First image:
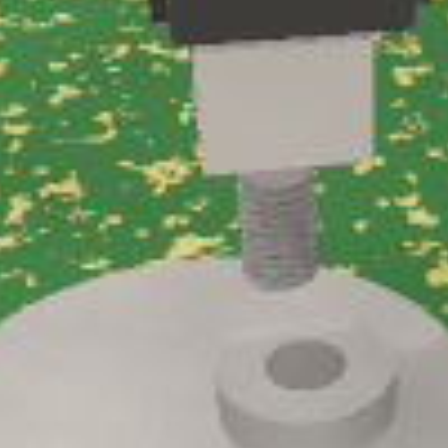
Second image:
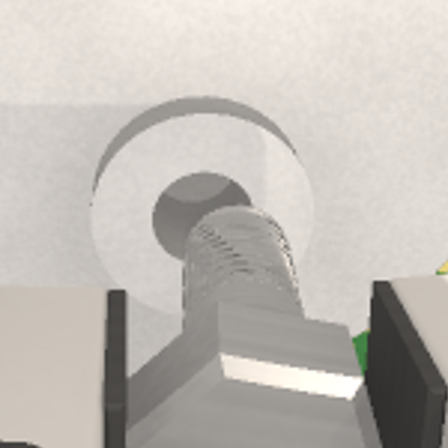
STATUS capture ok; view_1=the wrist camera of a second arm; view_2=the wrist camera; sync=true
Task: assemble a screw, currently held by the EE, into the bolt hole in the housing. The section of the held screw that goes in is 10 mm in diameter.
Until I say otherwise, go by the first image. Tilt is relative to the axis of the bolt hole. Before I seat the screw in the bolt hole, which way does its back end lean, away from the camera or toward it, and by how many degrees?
Toward the camera, by 3 degrees.

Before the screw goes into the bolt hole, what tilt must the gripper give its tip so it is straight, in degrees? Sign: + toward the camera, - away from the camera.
+3°

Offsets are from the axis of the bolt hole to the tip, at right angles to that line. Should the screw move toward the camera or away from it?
toward

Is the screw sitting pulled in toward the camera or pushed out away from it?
Pushed out away from the camera, 1.9 mm.
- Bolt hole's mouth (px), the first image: (305, 364)
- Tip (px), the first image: (280, 269)
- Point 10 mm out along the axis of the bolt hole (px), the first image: (302, 304)
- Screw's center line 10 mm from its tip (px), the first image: (277, 206)
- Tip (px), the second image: (236, 251)
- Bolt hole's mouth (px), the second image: (203, 219)
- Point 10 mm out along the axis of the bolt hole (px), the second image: (209, 256)
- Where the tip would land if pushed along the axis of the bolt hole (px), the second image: (223, 198)
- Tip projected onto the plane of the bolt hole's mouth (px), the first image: (286, 356)

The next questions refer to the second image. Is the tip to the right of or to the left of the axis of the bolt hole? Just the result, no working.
Right
